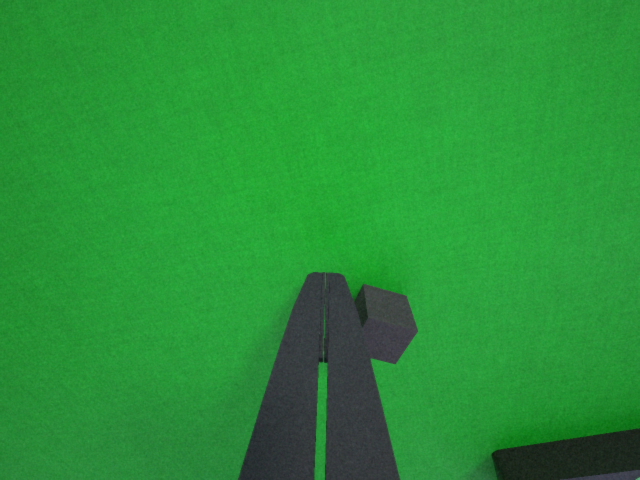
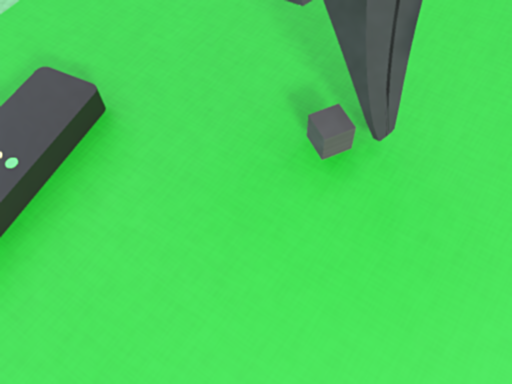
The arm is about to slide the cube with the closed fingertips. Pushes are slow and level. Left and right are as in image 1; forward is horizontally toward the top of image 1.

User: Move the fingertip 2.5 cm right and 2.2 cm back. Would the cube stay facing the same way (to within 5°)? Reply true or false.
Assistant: false
